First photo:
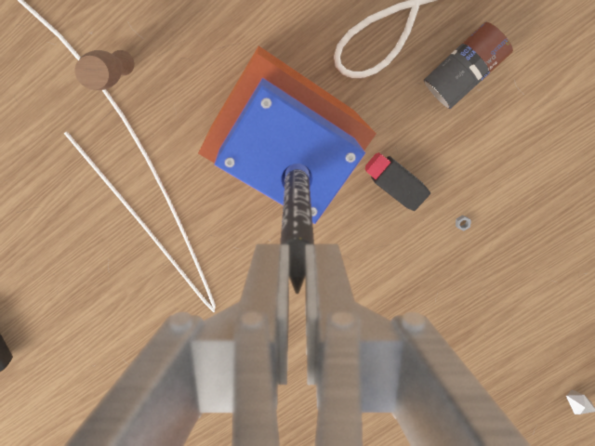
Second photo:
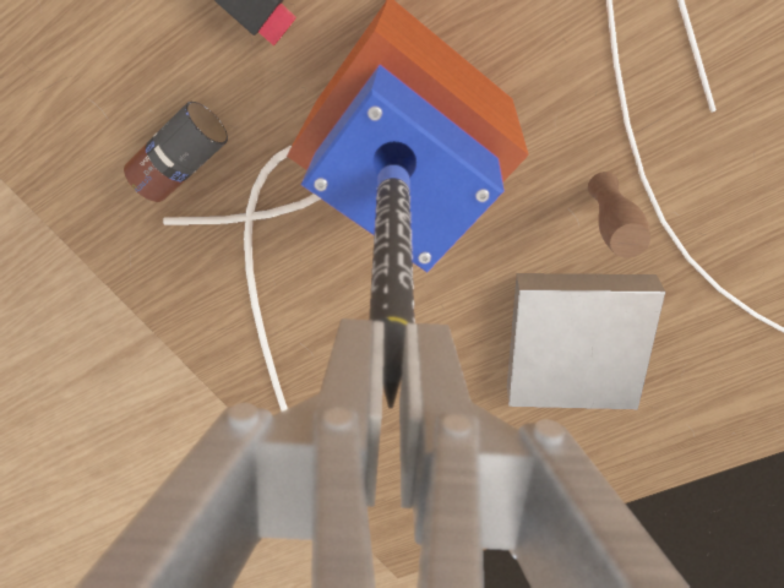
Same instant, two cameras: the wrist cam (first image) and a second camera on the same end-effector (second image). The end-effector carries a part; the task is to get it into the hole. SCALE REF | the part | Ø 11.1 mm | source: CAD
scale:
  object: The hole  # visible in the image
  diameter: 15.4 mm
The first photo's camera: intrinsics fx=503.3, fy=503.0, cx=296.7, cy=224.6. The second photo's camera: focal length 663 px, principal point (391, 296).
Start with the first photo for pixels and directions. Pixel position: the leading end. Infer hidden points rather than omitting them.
(297, 174)
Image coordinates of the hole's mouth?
(296, 179)
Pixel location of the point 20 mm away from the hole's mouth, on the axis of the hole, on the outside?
(299, 192)
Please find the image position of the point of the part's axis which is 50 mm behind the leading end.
(297, 210)
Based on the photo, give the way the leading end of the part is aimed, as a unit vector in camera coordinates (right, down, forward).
[0.00, -0.37, 0.93]
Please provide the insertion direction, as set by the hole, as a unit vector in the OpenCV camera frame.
[-0.06, -0.38, 0.92]
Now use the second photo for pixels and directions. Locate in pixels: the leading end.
(393, 179)
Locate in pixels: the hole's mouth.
(394, 162)
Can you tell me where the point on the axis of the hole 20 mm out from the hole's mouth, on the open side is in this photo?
(390, 185)
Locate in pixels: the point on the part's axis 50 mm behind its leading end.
(392, 251)
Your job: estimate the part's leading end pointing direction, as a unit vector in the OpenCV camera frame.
[0.01, -0.56, 0.83]
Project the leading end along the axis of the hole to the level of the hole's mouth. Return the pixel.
(394, 173)
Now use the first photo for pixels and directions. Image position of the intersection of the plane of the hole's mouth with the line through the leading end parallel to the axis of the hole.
(296, 171)
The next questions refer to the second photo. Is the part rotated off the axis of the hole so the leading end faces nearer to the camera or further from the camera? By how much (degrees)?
0 degrees
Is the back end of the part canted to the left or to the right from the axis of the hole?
Right
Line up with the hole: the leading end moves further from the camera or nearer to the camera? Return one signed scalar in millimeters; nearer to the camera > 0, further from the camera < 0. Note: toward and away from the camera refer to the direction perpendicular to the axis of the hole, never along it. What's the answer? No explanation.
4.0
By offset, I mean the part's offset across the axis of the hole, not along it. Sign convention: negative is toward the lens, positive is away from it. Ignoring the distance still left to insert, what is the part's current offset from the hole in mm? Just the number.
4.0
